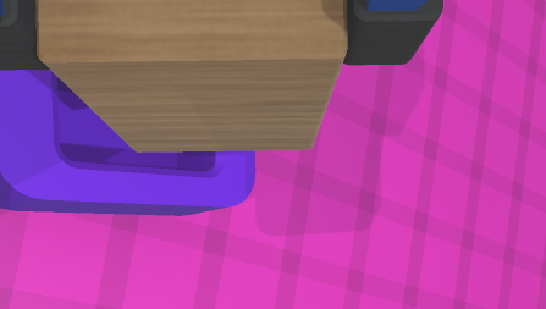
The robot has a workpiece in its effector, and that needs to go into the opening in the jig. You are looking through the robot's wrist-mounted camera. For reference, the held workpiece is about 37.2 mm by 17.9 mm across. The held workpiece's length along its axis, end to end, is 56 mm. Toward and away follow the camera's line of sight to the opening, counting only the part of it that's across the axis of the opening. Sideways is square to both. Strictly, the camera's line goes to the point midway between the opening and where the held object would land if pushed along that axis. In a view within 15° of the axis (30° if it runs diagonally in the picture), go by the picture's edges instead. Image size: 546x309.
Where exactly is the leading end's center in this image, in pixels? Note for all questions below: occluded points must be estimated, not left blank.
(222, 107)
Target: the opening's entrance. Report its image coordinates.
(145, 119)
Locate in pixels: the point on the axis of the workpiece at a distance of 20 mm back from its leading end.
(214, 77)
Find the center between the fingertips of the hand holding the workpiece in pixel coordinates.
(199, 23)
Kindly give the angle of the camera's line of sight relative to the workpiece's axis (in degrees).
15
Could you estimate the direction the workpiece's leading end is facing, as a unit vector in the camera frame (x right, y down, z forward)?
[-0.01, -0.02, 1.00]
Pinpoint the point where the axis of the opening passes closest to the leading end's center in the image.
(220, 81)
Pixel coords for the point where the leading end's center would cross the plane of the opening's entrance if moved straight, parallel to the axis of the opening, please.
(147, 141)
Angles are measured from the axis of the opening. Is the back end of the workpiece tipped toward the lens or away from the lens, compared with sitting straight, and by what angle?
Toward the lens, 32°
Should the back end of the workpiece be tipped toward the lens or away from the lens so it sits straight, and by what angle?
Away from the lens, 32°
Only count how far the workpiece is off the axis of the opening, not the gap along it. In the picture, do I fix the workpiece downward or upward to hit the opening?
Fix it upward in the picture.
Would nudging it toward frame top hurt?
No
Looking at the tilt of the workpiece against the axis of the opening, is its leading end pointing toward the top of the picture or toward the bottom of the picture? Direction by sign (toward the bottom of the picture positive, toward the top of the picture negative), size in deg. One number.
16
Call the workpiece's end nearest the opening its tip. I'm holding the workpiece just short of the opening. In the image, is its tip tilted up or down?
Down
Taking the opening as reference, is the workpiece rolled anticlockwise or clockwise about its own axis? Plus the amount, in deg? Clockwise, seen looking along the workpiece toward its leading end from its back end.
1 degree clockwise
